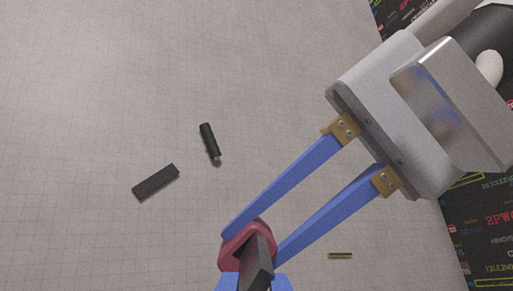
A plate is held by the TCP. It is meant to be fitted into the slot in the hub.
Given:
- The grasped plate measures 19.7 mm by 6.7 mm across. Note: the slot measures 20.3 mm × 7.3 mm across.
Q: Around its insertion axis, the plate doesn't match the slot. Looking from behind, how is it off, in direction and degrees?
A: Counter-clockwise by 13.8°
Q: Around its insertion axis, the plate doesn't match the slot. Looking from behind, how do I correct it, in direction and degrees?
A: Clockwise by 13.8°
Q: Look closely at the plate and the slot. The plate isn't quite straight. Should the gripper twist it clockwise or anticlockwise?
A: clockwise
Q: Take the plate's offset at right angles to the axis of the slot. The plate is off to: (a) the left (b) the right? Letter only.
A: b
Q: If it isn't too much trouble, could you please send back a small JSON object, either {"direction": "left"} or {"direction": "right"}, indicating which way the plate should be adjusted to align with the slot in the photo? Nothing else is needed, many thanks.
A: {"direction": "left"}
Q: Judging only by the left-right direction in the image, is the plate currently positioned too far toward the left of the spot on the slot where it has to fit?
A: No
